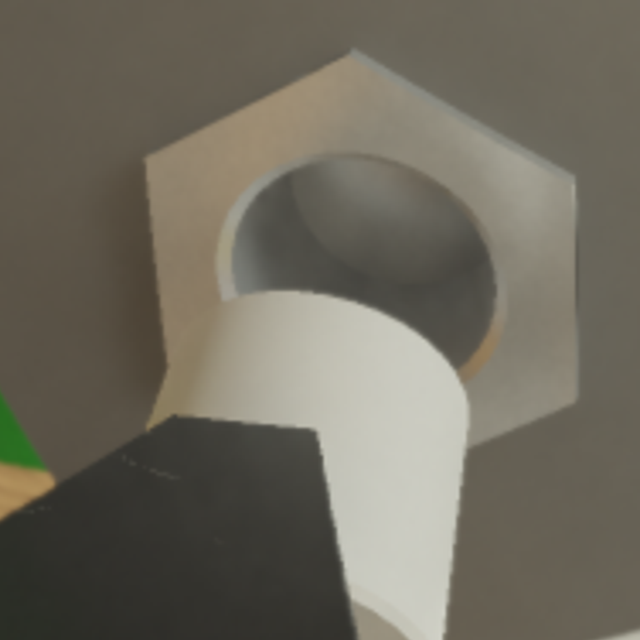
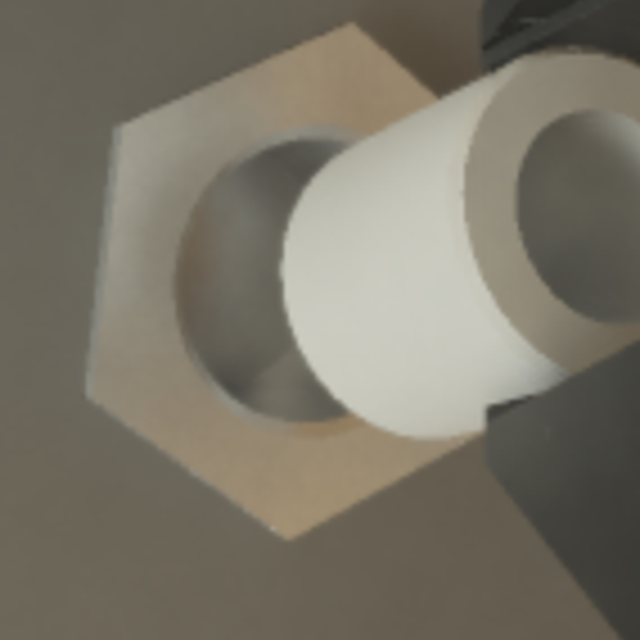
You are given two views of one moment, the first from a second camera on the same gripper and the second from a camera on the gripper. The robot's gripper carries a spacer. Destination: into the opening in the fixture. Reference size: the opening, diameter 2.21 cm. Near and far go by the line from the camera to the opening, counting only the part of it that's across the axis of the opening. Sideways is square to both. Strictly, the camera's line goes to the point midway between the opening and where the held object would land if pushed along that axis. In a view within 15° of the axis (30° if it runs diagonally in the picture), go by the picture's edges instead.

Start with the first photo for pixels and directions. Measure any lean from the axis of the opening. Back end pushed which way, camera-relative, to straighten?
Toward the camera.
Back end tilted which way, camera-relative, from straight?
Away from the camera.
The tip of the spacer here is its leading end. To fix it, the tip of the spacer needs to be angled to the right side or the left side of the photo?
It needs to be angled to the right side.
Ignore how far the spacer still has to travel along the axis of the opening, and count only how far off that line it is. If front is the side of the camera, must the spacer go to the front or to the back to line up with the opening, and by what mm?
To the front, 1 mm.
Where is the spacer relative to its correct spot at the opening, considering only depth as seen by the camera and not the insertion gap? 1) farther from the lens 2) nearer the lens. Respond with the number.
1
